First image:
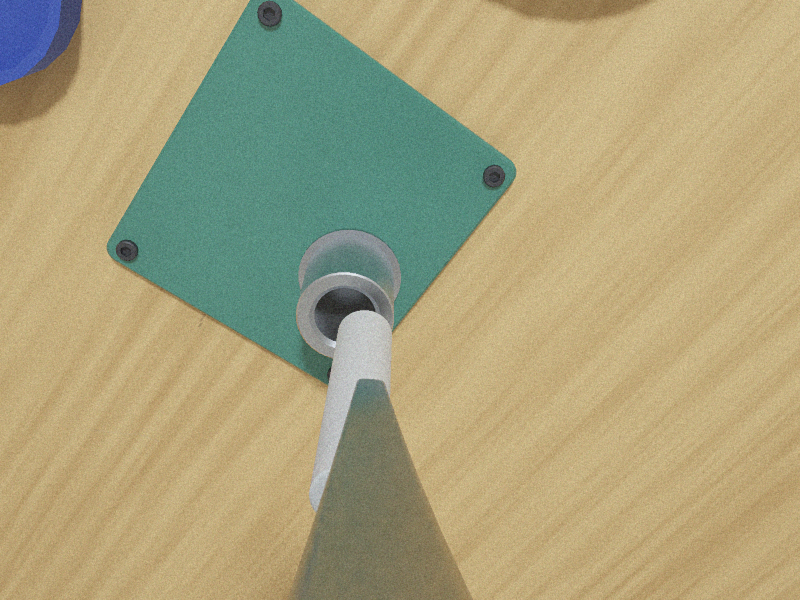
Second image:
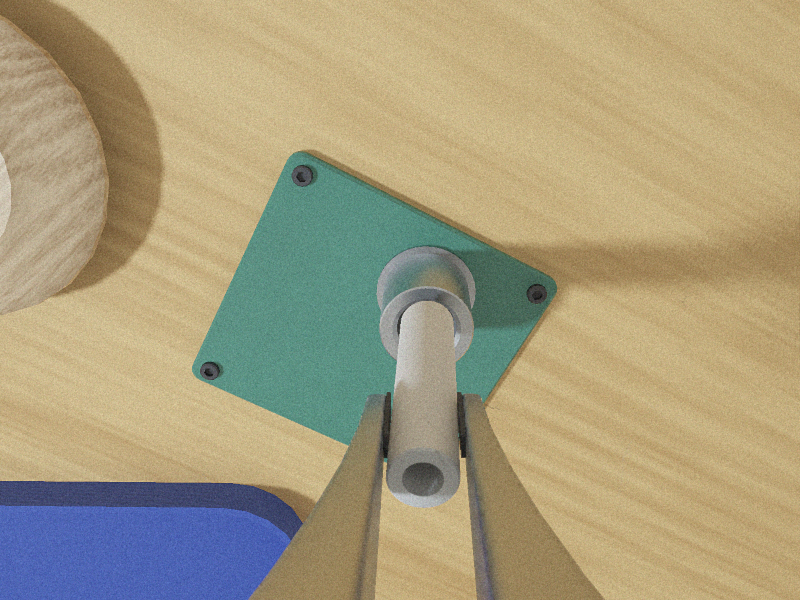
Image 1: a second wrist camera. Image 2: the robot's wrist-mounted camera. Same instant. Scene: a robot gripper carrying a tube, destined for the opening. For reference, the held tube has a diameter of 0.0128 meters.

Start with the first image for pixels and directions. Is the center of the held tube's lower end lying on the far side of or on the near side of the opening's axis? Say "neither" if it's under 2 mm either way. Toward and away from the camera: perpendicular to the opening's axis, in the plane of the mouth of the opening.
neither
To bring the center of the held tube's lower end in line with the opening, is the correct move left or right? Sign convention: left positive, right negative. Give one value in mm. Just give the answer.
5.1
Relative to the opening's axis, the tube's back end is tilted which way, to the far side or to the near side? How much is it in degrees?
Near side, 1°
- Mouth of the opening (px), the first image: (345, 318)
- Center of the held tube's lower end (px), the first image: (364, 334)
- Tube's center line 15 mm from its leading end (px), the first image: (361, 366)
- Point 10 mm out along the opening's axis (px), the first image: (342, 337)
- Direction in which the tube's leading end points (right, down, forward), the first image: [0.00, -0.41, 0.91]
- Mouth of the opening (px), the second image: (426, 330)
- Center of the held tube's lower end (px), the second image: (427, 324)
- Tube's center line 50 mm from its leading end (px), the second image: (423, 448)
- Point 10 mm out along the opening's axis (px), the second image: (426, 348)
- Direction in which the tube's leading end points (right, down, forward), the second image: [0.05, -0.41, 0.91]
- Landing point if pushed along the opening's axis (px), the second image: (426, 312)
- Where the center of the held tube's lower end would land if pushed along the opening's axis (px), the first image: (365, 320)
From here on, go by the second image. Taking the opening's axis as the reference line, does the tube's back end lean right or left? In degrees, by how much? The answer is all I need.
Left, 1°
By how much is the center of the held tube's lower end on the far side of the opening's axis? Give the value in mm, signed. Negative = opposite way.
-5.1
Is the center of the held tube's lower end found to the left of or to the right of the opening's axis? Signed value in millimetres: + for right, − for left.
0.2
